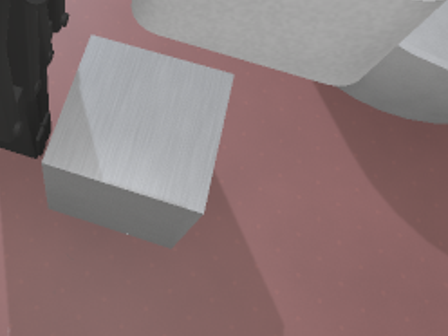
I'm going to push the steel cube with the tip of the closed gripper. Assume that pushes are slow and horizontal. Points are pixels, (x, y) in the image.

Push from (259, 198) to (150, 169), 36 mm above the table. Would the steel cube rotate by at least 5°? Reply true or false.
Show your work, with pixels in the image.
In the image, it goes mostly left.
The center of mass is at (133, 147). Projected to the push's height, it's at (136, 135).
The push's line passes below the center of mass.
Pushing left, below the center of mass, turns it clockwise.
Answer: true
